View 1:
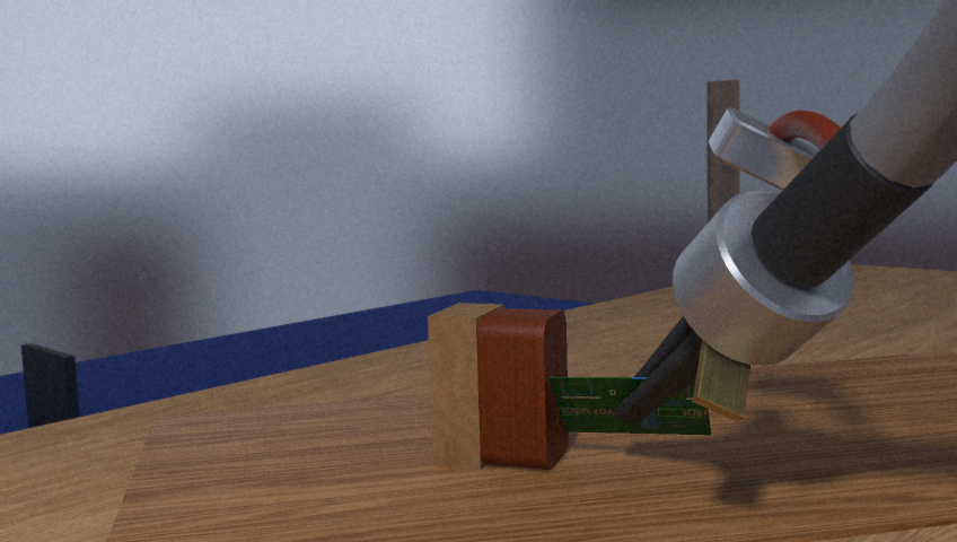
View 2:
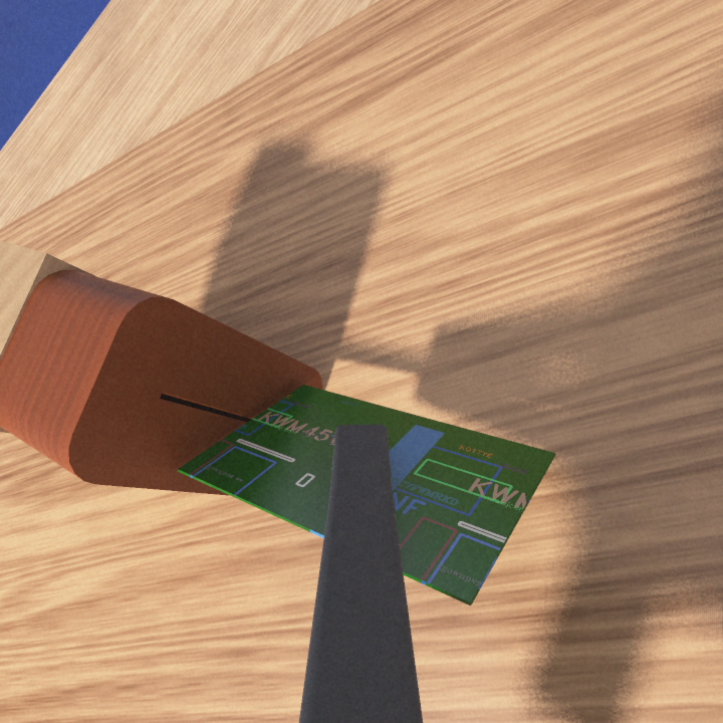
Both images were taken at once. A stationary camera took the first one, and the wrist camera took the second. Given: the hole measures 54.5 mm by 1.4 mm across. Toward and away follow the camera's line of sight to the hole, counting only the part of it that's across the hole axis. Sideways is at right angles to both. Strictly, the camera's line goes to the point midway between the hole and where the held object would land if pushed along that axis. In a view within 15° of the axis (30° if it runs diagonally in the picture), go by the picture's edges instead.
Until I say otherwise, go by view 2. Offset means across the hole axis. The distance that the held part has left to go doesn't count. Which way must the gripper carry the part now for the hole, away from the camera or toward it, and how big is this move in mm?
Toward the camera, 7.5 mm.
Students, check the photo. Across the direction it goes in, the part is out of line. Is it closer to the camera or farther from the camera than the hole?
Farther
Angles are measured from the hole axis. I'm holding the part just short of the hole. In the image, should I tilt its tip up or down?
Up
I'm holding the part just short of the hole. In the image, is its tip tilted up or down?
Down
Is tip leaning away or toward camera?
away
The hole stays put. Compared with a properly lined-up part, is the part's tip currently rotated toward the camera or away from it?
The tip is rotated 2° away from the camera.
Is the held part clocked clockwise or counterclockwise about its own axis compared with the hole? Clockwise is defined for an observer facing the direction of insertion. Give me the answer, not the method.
Counterclockwise
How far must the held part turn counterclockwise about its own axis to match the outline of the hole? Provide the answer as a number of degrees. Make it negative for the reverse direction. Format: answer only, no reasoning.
-40
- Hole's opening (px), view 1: (556, 392)
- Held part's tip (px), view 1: (557, 405)
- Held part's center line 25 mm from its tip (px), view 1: (599, 405)
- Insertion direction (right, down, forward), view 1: [-0.94, -0.02, 0.35]
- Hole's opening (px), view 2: (231, 416)
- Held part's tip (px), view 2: (247, 422)
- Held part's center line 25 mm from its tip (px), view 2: (310, 444)
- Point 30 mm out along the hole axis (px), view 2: (309, 449)
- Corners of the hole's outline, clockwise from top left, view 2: (165, 394), (283, 428), (281, 431), (163, 399)
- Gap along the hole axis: 0.5 mm
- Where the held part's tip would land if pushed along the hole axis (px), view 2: (246, 422)
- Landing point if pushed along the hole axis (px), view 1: (556, 405)
